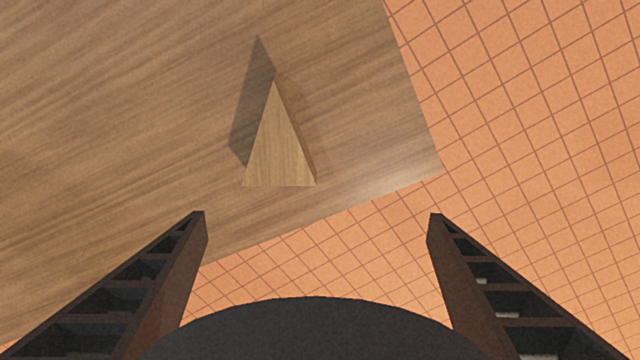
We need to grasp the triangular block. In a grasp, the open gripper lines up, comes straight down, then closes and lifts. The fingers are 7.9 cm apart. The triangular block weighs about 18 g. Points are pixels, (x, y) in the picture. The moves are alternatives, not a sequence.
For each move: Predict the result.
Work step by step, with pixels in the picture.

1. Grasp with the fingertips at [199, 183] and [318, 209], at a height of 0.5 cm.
Way in: clear.
Between the pads: nothing. They close 0.8 cm to the side of it.
Answer: The fingers miss it, and close on air.

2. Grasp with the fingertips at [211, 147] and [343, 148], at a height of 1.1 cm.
Way in: clear.
The fingers overlap it by 1.0 cm from their tips.
Width at the pads: 3.5 cm
Once gripped, the pads press on it about 20° from head-on.
Weight: about 18 g
Center of mass: [278, 146], 0.1 cm horizontally from the middle of where it's gripped
The pads can hold that.
Answer: It's held firmly, and lifts cleanly.

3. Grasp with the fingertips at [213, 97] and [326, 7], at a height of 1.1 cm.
Way in: clear.
Between the pads: nothing. They close 0.5 cm to the side of it.
Answer: The fingers miss it, and close on air.

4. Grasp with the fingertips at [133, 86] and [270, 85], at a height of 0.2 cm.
Way in: a finger hits the triangular block at [267, 106].
Answer: A finger hits the triangular block on the way in.

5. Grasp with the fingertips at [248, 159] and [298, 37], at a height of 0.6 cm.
Way in: a finger hits the triangular block at [244, 175].
Answer: A finger hits the triangular block on the way in.
